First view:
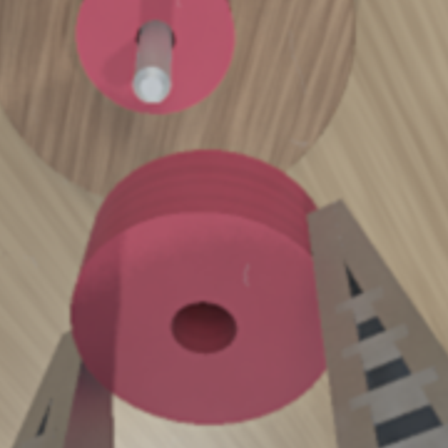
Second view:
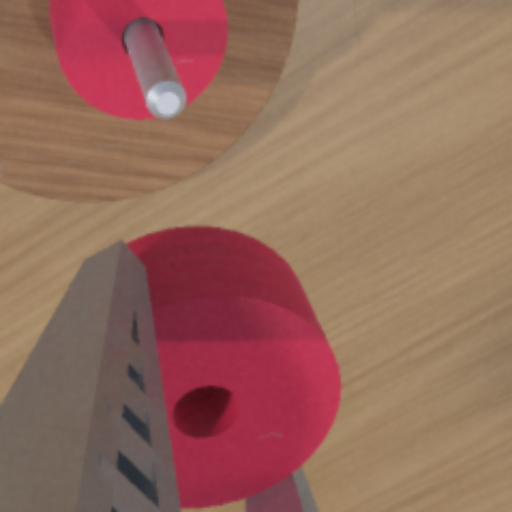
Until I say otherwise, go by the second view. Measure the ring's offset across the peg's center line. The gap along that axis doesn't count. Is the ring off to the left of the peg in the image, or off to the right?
It's off to the left.
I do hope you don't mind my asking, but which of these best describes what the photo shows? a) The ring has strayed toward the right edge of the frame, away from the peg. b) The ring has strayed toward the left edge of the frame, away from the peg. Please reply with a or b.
b
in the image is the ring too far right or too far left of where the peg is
too far left
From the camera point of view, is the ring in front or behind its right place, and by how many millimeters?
Behind, 7 mm
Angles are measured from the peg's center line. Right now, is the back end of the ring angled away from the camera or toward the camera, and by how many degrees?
Toward the camera, 4 degrees
